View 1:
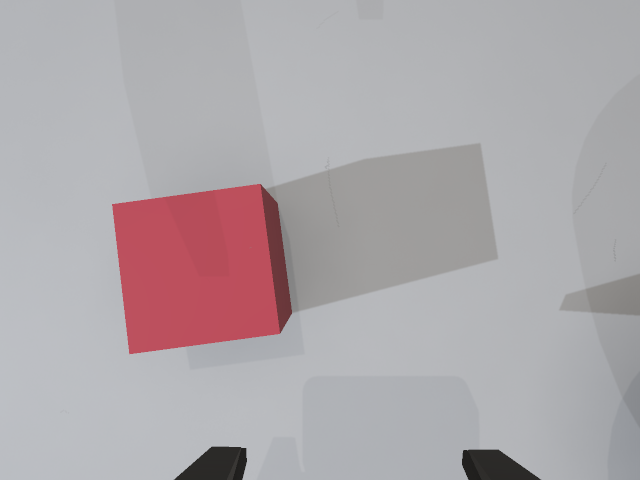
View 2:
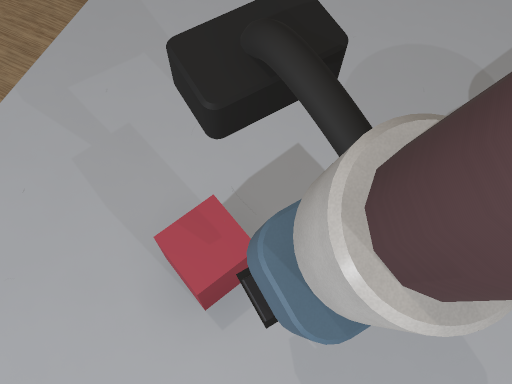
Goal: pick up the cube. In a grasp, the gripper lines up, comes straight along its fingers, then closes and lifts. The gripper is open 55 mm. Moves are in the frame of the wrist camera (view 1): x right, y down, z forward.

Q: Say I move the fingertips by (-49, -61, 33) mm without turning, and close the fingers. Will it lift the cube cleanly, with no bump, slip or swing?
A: Yes.

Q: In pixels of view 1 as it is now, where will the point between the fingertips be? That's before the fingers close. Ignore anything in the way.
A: (199, 222)

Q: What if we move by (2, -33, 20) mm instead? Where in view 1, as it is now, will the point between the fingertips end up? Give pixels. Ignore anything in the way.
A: (355, 314)

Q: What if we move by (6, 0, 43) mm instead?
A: (361, 392)
